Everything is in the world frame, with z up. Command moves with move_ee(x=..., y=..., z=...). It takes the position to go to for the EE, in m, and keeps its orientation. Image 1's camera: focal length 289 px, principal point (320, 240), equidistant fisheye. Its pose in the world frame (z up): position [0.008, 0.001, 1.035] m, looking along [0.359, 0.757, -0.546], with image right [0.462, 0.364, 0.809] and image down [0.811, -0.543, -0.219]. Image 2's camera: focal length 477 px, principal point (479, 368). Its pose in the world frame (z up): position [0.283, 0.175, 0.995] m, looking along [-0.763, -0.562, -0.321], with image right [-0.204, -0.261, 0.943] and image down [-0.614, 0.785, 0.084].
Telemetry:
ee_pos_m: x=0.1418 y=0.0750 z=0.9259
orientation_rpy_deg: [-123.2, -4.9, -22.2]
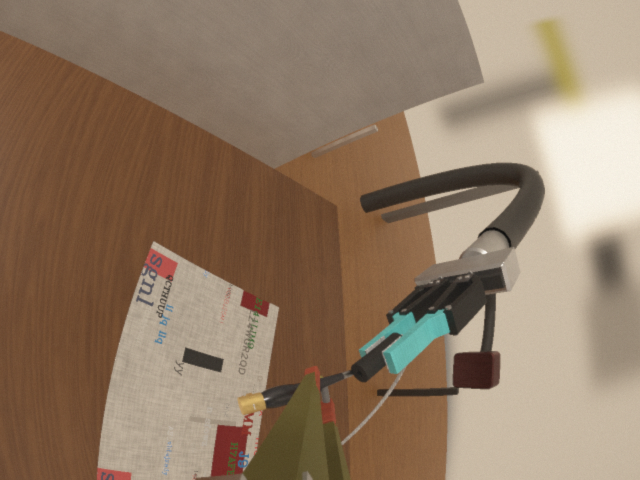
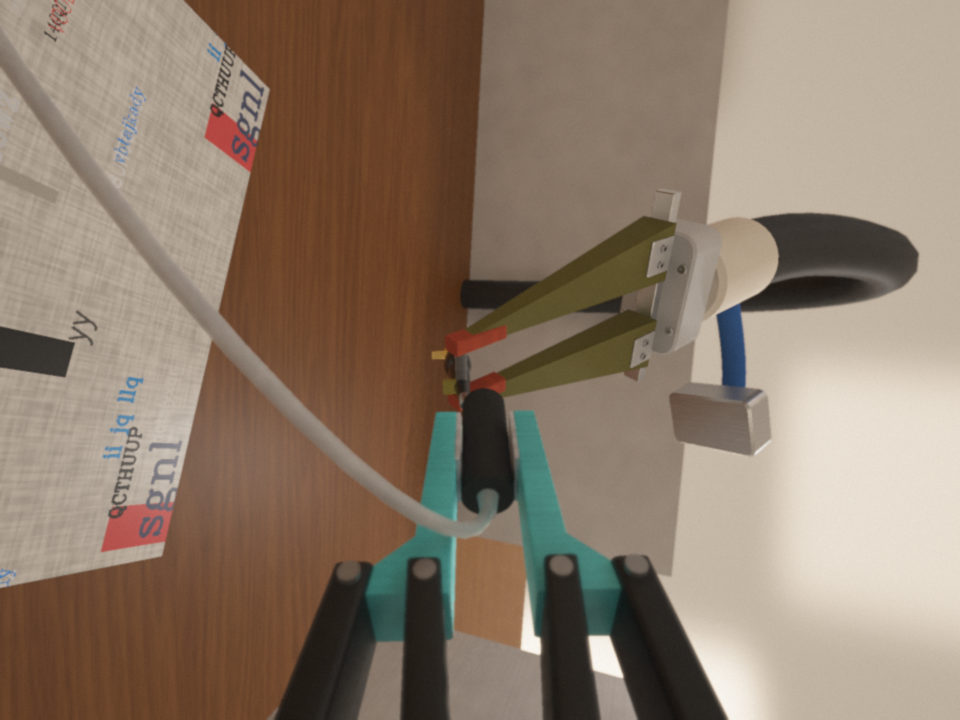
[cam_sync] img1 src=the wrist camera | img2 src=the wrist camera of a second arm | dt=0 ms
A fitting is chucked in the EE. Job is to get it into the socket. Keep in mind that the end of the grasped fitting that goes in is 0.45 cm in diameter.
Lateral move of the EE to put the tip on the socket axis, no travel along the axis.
move_ee(x=0.1409, y=0.0732, z=0.9316)
